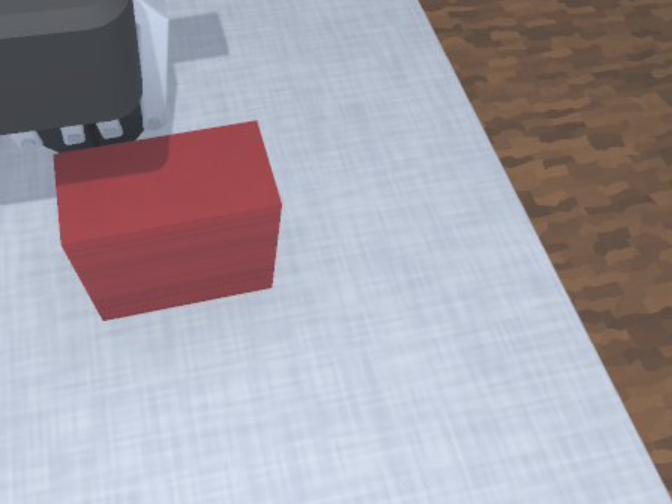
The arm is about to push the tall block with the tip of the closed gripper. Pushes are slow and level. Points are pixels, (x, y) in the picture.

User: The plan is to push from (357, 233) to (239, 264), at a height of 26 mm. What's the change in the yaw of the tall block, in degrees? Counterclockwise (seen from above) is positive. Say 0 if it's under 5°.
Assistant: -12

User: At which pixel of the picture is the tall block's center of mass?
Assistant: (174, 228)

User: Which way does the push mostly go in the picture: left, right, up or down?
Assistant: left
